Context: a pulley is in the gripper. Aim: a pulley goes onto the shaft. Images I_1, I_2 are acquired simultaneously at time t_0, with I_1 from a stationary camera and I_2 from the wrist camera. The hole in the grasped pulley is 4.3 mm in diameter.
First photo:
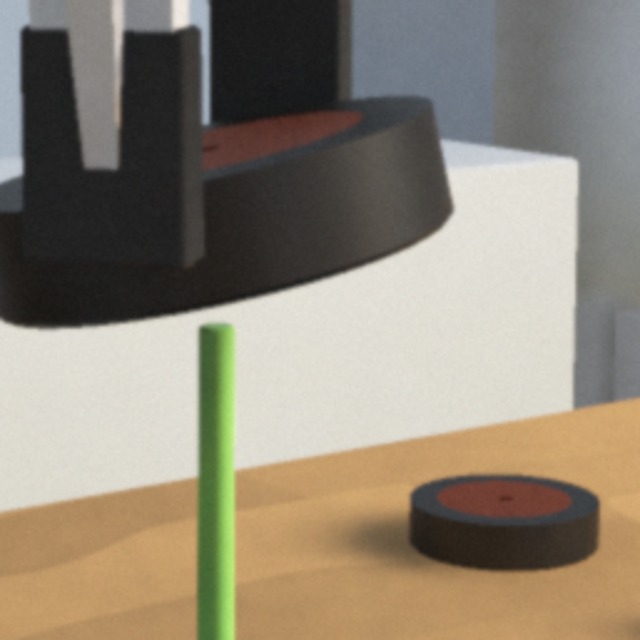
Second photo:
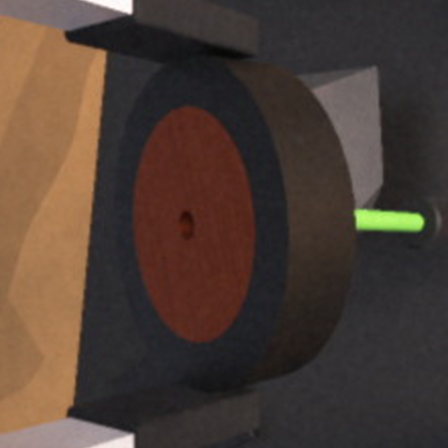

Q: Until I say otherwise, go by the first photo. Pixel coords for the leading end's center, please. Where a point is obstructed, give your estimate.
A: (225,262)

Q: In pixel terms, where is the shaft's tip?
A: (216,325)

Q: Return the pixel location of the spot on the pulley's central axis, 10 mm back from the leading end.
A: (203,167)

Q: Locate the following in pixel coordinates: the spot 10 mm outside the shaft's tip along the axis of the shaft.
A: (216,229)

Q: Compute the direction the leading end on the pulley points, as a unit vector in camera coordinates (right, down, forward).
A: [0.21, 0.97, 0.13]

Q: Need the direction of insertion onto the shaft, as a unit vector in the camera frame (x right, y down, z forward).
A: [-0.01, 0.99, 0.11]

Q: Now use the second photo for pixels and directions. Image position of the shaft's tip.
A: (277,215)

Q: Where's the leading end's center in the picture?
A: (254,221)

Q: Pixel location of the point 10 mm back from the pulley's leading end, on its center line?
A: (197,224)

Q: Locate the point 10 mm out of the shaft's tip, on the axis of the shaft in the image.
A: (233,213)

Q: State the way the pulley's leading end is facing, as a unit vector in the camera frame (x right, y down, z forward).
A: [0.72, -0.05, 0.69]

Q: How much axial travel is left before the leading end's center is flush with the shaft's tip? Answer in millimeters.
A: 6.8 mm

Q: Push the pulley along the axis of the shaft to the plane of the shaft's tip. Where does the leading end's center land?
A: (283,222)

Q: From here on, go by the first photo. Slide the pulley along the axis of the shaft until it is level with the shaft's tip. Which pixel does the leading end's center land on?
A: (224,328)

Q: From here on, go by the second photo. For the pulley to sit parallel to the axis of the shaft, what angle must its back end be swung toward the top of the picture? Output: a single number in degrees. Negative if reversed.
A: +5

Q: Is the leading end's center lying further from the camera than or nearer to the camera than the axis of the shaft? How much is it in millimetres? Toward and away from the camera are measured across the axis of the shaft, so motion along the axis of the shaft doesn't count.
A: 1.3 mm nearer

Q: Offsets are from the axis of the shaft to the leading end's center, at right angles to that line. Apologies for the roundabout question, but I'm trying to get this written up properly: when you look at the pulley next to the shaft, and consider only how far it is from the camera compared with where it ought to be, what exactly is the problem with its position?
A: It's too close to the camera

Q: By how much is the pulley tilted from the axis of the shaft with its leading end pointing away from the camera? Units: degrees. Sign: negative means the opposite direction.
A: -12

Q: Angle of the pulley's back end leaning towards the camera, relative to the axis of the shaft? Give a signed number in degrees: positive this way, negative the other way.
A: -12
